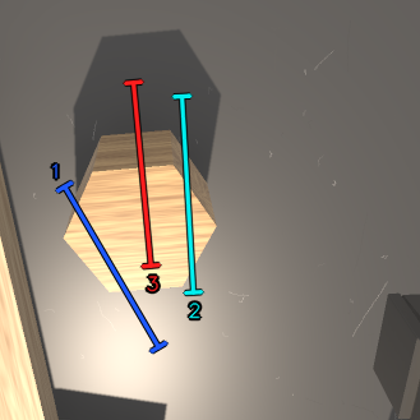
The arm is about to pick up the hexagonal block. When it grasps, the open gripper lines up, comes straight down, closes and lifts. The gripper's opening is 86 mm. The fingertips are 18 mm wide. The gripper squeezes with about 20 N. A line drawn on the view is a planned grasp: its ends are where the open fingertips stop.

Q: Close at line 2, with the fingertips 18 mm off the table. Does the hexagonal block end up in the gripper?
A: Yes
